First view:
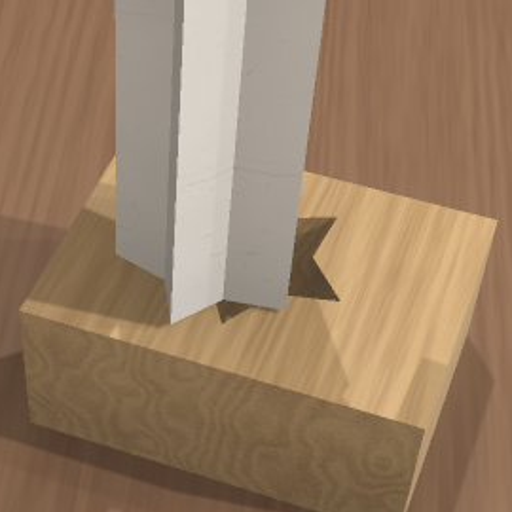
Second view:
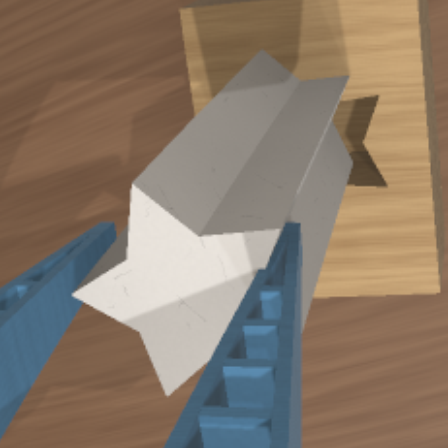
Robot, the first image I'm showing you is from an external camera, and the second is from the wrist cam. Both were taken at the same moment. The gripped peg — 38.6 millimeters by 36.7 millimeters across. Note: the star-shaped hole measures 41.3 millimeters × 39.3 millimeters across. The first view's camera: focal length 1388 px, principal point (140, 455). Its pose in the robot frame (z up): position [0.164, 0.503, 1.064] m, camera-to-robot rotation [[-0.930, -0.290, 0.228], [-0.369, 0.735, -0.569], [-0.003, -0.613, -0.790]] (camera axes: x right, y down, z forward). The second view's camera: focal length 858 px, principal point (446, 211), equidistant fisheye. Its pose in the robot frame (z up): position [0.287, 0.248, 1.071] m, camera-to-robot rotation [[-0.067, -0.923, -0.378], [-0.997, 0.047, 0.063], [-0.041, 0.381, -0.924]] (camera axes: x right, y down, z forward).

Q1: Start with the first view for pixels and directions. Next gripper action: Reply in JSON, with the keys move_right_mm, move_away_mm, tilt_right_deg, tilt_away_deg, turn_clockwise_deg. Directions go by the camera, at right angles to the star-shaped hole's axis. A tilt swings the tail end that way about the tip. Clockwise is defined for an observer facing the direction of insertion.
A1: {"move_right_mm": 9.3, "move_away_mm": 4.3, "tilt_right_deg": -1, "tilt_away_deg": -2, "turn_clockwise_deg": -4}
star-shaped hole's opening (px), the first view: (256, 254)
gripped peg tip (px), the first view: (211, 263)
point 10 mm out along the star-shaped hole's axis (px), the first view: (259, 219)
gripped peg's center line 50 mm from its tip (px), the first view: (225, 57)
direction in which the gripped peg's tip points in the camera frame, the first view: [-0.01, 0.64, 0.77]
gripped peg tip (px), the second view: (289, 120)
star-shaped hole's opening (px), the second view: (318, 145)
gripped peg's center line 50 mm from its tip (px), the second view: (249, 187)
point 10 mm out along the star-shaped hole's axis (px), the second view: (311, 157)
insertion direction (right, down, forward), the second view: [0.04, -0.38, 0.92]
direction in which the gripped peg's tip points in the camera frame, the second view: [0.00, -0.38, 0.92]
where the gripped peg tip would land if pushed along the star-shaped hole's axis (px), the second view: (290, 119)
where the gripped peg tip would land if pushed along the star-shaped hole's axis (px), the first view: (210, 266)
